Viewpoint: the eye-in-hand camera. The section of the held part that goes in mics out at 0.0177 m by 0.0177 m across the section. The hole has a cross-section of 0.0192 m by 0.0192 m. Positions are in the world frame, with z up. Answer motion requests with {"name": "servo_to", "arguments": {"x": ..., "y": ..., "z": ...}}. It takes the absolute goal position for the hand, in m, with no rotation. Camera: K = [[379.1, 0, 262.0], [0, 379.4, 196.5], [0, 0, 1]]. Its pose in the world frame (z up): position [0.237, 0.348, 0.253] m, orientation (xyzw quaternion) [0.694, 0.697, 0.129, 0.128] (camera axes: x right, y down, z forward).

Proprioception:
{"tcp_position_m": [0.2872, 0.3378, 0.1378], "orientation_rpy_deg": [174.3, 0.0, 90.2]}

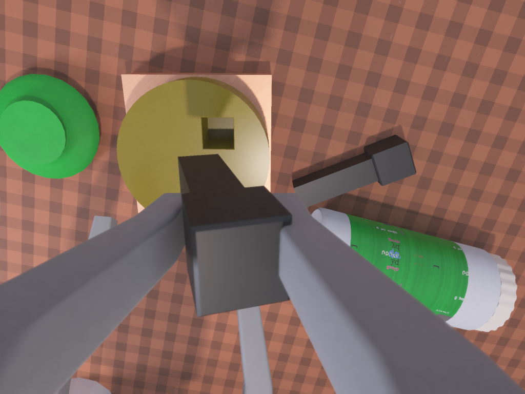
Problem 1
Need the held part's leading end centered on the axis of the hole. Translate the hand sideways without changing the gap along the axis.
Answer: {"name": "servo_to", "arguments": {"x": 0.2825, "y": 0.3389, "z": 0.1378}}
